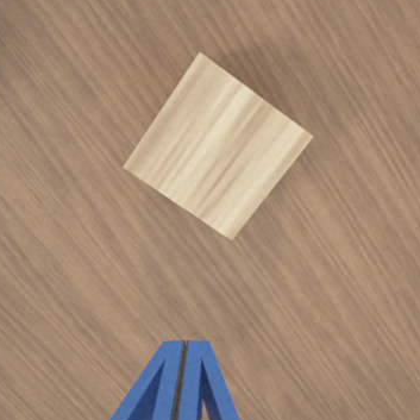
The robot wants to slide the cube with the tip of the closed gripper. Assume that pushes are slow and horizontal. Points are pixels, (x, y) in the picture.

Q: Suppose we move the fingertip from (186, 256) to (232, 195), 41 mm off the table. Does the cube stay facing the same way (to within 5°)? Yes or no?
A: No
